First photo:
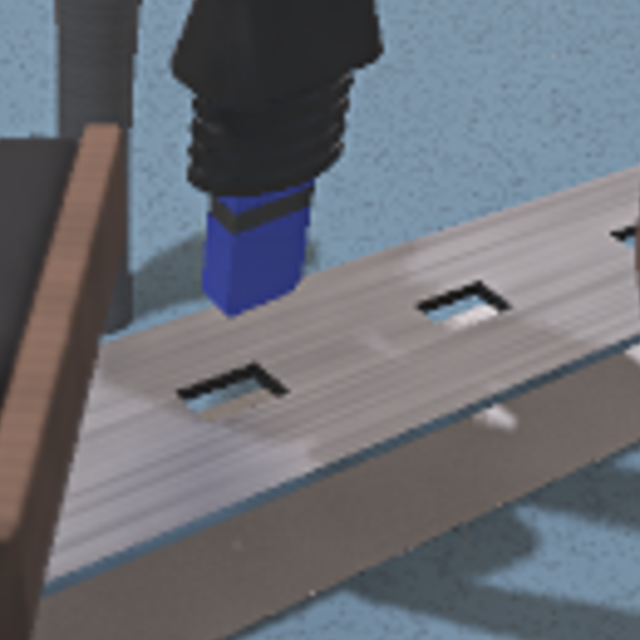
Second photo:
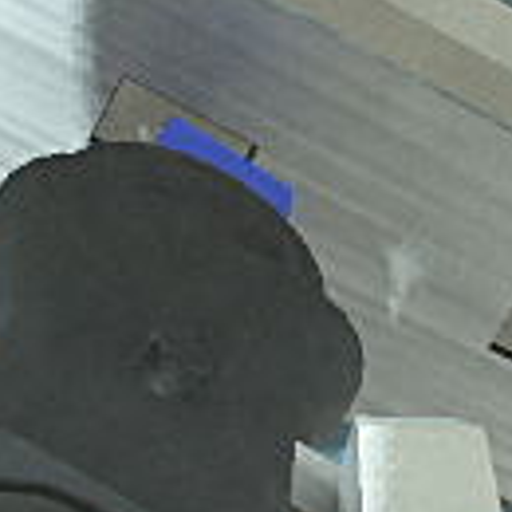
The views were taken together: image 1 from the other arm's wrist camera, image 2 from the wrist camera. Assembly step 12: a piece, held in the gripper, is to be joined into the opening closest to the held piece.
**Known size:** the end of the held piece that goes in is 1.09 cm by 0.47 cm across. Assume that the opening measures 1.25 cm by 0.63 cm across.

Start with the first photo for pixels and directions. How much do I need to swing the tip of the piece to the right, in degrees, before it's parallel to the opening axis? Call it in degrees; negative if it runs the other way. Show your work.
Tip at [250, 296]
30 mm back along its center line: [275, 76]
If it were straight, that would be at [301, 67]
The difference has a component of 22.8 px to the left
At about 9.46 px/mm, that's 22.8 / 9.46 = 2.4 mm
Its rear end leans asin(2.4 / 30) = 5° that way, so its tip points to the right
Answer: -5
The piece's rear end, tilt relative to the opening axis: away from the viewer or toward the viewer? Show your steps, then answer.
If it were straight, the piece would be seen about 56° from end-on
It's seen about 51° from end-on
Its rear end leans 56 - 51 = 5° toward the viewer, so its tip points away from the viewer
Answer: toward
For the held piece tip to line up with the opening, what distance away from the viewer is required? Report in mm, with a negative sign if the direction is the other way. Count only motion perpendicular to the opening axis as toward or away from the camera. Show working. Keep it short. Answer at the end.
The first photo: tip at [250, 296], opening at [232, 392]
The second photo: tip at [218, 171], opening at [173, 144]
Let g be the gap along the axis, d the offset away from the first photo's camera, and s the offset to the right in the first photo
s ≈ -0.4 mm
In the first photo it looks 11.1 mm out along the axis: 0.8 g + 0.59 d = 11.1
In the second photo it looks 3.5 mm across the axis (right is positive): 0.96 d + 0.28 s = 3.5
Solving: g = 11.1 mm, d = 3.8 mm
Answer: -3.8
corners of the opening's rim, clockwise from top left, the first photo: [175, 392], [255, 362], [289, 391], [208, 422]
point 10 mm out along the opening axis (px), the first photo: [248, 323]
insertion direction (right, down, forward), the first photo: [-0.19, 0.80, 0.57]
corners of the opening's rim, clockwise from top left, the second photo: [124, 77], [257, 147], [220, 209], [89, 141]
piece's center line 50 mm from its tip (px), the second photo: [117, 445]
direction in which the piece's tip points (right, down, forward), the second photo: [0.06, -0.32, 0.95]
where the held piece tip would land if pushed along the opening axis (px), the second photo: [216, 129]
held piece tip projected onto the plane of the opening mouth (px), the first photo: [233, 372]
